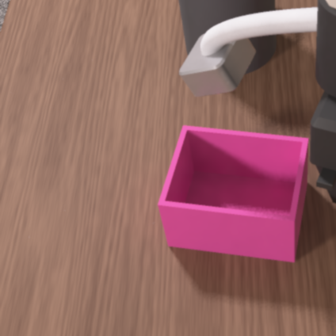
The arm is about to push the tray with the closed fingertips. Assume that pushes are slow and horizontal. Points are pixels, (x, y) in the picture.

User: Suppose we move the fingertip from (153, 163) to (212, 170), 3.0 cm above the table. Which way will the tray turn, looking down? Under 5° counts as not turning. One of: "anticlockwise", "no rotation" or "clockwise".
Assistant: clockwise
